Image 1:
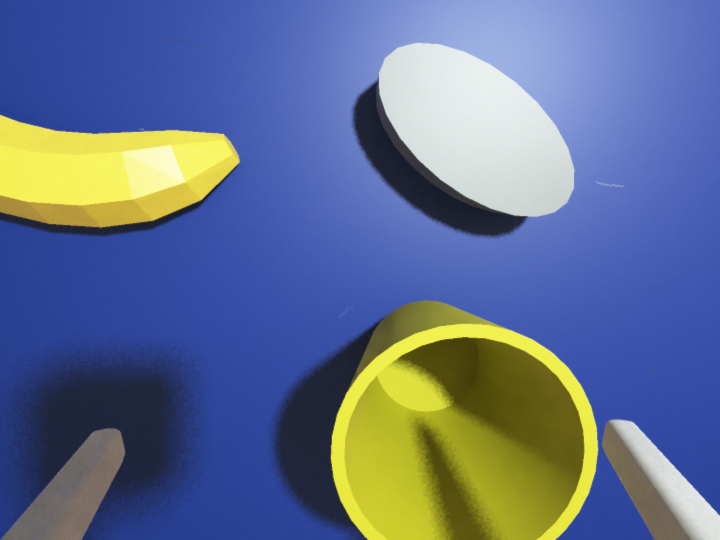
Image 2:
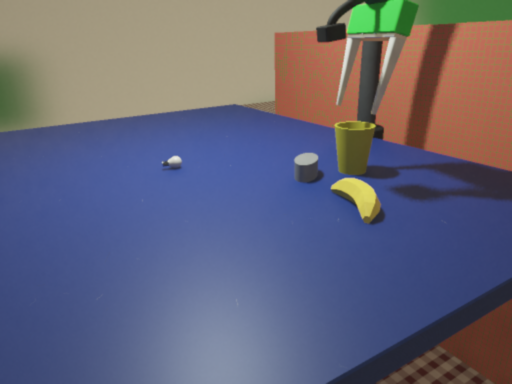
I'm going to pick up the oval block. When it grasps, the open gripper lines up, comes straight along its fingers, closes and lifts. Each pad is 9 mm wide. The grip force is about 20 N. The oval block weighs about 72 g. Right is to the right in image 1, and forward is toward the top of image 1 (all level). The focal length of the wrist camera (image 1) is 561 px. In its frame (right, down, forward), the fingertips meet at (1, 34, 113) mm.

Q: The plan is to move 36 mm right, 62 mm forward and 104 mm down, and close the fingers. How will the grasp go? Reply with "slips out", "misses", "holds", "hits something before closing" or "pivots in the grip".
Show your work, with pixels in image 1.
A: Open fingertips: (328, 159) and (590, 154)
Their height above the table: 16 mm
Way in: clear.
The fingers overlap it by 18 mm from their tips.
Width at the pads: 53 mm
Once gripped, the pads press on it about 15° from head-on.
Weight: about 72 g
Center of mass: (468, 136)
The pads can hold that.
Answer: holds

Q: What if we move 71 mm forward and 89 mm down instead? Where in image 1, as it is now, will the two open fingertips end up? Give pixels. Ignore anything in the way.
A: (219, 131) and (503, 126)
